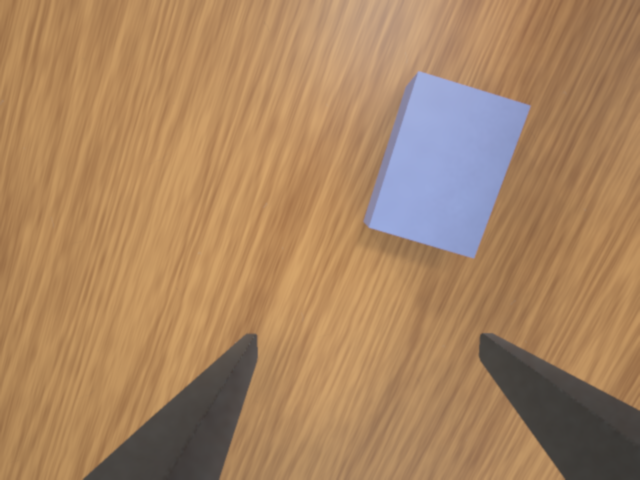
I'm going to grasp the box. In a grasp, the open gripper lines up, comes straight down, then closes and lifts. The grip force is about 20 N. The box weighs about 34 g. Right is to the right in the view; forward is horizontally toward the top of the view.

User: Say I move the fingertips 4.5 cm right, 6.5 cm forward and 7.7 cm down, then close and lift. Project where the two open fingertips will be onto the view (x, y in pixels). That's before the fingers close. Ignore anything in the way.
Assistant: (365, 168) and (512, 166)

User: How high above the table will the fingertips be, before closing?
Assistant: 2.1 cm

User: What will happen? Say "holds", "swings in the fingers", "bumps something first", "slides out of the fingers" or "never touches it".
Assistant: holds

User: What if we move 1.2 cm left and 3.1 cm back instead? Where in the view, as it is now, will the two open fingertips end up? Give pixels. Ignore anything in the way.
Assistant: (227, 423) and (439, 424)

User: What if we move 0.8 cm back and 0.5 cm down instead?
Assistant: (260, 358) and (471, 357)
